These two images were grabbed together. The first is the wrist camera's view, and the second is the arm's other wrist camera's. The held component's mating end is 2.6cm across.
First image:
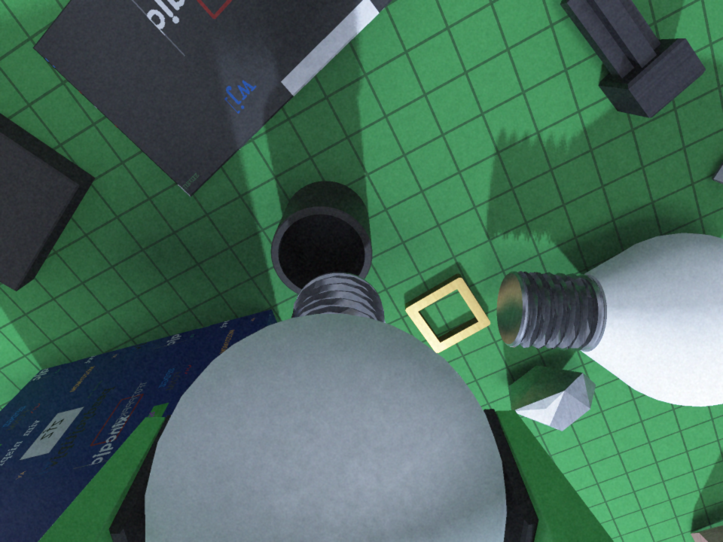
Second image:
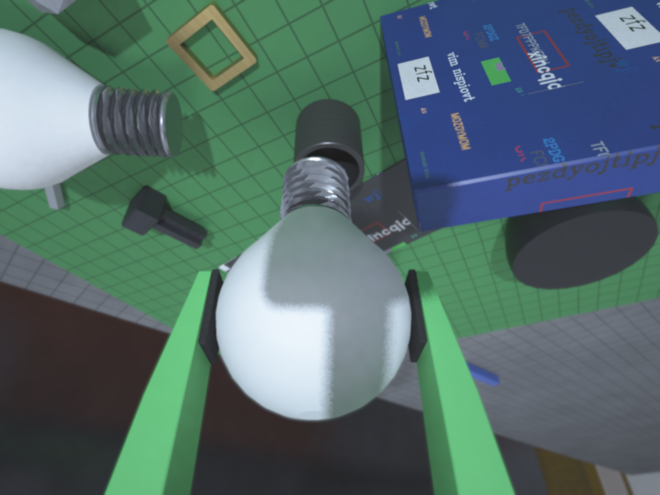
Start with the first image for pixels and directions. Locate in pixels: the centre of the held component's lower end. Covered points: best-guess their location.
(338, 310)
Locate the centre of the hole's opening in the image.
(321, 255)
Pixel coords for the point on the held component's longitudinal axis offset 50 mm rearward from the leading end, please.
(332, 441)
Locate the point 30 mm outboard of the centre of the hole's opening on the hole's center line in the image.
(314, 302)
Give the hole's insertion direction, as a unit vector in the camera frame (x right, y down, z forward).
[-0.02, -0.42, 0.91]
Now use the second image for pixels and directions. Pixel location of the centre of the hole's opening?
(328, 172)
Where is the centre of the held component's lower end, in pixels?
(316, 180)
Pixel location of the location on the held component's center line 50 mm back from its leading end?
(314, 290)
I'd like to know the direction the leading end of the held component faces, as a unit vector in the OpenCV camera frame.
[-0.02, -0.80, 0.60]
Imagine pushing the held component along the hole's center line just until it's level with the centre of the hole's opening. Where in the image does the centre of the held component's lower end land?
(316, 153)
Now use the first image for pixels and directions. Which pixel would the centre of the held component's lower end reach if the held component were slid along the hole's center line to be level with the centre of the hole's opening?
(340, 285)
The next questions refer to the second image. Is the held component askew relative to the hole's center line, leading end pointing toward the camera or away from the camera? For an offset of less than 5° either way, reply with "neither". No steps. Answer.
neither
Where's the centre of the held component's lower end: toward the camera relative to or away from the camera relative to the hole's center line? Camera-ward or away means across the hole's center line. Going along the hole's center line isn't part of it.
Toward
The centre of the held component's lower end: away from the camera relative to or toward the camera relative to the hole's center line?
Toward
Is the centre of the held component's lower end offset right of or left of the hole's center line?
Left
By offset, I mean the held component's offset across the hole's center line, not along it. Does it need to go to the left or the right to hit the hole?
right
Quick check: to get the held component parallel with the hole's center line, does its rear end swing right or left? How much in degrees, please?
0°
